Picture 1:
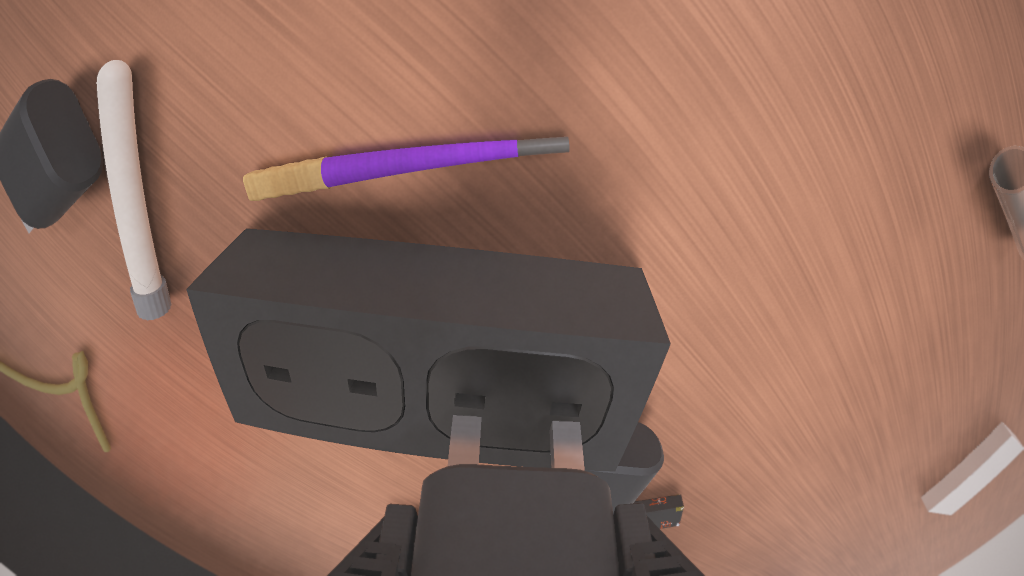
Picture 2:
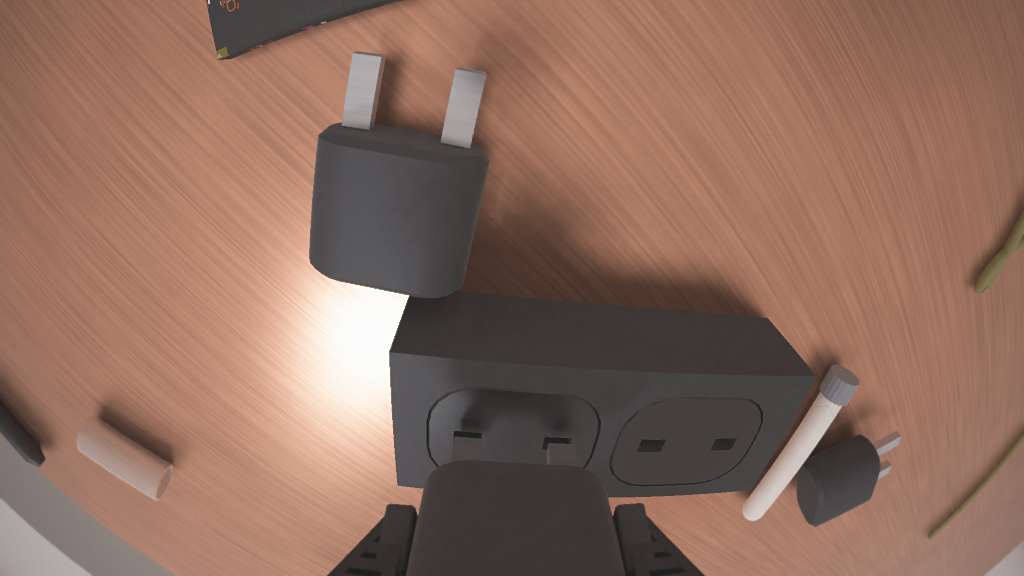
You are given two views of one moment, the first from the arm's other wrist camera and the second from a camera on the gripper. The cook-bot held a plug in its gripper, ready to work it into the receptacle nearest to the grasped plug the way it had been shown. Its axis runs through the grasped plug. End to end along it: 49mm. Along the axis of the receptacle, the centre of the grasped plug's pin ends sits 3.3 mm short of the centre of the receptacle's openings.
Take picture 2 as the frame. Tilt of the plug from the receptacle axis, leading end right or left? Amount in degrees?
right, 1 degree
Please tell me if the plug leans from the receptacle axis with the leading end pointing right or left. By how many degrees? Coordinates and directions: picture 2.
right, 1 degree
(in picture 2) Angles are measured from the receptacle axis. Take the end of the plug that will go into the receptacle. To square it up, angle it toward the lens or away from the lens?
Toward the lens
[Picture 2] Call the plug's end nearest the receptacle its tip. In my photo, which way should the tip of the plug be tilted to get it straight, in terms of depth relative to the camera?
Toward the camera
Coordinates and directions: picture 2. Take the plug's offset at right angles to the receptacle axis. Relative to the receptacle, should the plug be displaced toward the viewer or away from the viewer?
Away from the viewer
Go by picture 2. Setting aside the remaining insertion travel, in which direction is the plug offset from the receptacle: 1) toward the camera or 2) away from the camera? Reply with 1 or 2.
1
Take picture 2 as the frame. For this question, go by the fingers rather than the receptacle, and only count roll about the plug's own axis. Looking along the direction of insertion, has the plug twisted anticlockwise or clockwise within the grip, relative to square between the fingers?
clockwise
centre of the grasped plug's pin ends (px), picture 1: [516, 422]
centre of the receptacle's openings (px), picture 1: [518, 406]
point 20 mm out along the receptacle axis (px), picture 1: [516, 479]
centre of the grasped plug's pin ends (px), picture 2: [514, 446]
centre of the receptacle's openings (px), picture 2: [512, 441]
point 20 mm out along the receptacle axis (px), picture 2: [514, 507]
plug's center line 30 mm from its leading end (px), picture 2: [515, 546]
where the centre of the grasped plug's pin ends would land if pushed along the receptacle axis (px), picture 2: [514, 436]
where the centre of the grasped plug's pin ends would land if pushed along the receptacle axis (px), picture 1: [516, 411]
